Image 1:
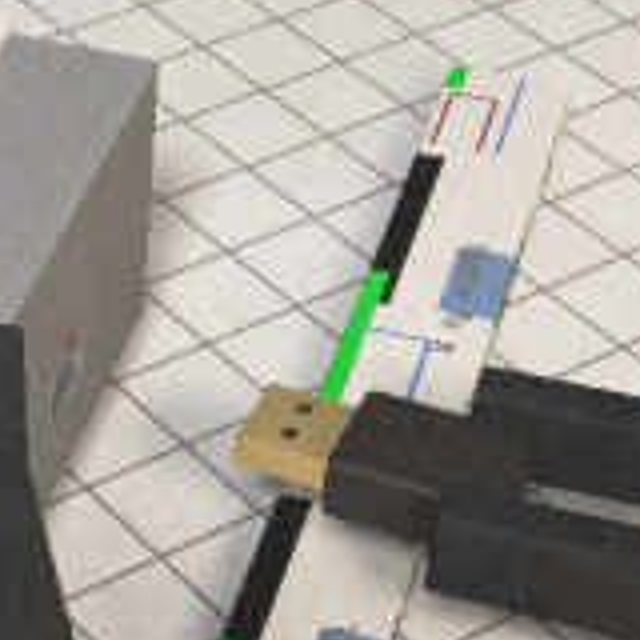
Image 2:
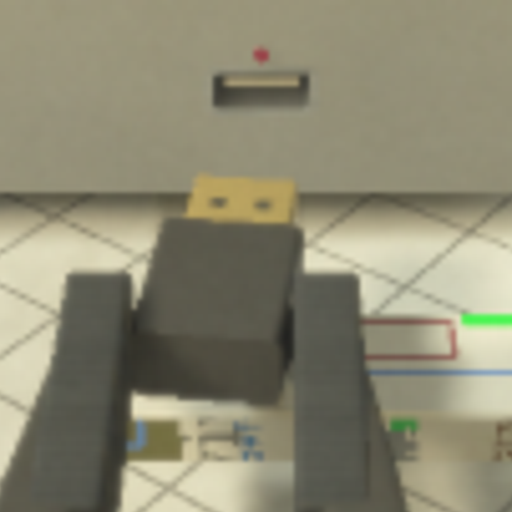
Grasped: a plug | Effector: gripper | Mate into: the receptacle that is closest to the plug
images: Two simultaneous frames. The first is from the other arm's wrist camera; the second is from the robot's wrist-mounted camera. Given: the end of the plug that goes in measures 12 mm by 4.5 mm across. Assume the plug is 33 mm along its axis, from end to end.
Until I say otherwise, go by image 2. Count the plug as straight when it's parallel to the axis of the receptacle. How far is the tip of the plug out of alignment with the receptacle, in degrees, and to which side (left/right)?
6 degrees, right
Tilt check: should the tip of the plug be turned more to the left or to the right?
left
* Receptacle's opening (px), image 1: [68, 373]
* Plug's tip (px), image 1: [251, 422]
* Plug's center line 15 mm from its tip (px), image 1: [368, 457]
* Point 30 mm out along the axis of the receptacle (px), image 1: [301, 424]
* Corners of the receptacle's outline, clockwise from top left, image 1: [83, 327], [82, 360], [51, 419], [52, 386]
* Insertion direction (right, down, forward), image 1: [-0.94, -0.21, 0.26]
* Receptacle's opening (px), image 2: [261, 91]
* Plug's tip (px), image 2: [247, 193]
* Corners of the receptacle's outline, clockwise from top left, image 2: [212, 73], [310, 73], [309, 108], [213, 108]
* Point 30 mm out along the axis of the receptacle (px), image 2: [258, 219]
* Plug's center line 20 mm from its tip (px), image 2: [223, 292]
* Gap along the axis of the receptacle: 2.41 cm
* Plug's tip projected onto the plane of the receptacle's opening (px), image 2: [250, 92]
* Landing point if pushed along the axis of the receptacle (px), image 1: [64, 381]
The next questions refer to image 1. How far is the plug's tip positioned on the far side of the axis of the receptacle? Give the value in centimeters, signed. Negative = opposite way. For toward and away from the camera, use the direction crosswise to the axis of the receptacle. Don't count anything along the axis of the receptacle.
-0.10
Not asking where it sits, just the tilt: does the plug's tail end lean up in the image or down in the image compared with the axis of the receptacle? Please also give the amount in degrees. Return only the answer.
Down, 4°
